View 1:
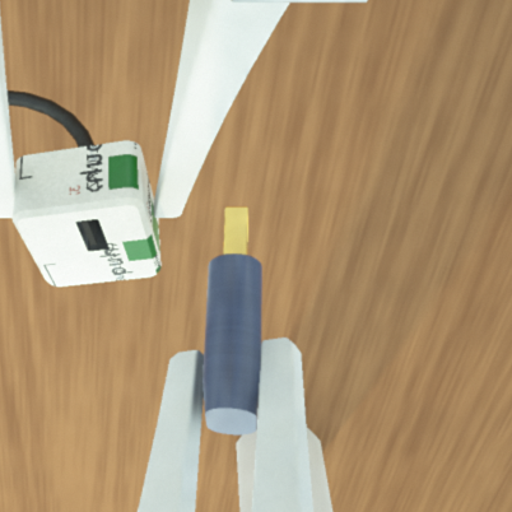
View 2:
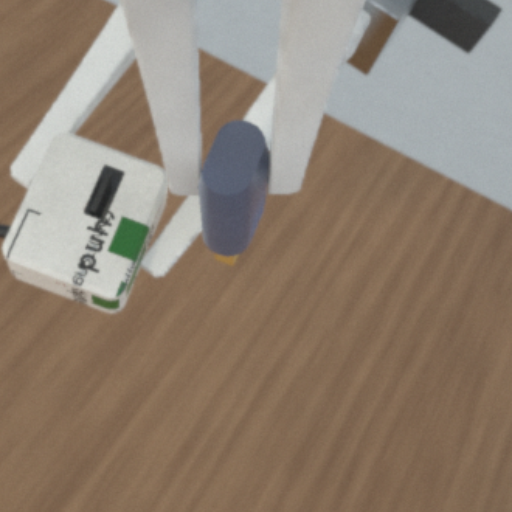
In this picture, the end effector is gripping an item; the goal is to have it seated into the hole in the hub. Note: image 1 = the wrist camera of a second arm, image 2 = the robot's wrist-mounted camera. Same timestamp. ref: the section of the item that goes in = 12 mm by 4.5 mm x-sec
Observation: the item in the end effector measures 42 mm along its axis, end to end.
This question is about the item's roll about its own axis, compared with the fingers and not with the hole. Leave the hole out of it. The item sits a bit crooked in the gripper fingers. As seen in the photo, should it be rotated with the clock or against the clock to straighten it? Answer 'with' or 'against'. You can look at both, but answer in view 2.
against
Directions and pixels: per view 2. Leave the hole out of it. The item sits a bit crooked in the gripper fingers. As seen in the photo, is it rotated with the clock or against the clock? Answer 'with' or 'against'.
with
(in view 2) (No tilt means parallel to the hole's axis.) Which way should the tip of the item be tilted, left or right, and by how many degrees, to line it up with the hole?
Left, 7 degrees
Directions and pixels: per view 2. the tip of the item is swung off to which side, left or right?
right
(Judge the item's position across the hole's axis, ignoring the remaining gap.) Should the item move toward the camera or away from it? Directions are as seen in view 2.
away
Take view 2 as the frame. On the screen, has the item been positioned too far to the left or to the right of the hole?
It has been positioned too far to the right.
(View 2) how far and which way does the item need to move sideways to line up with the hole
29.8 mm left
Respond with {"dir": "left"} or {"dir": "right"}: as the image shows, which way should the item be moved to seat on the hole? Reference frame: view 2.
{"dir": "left"}
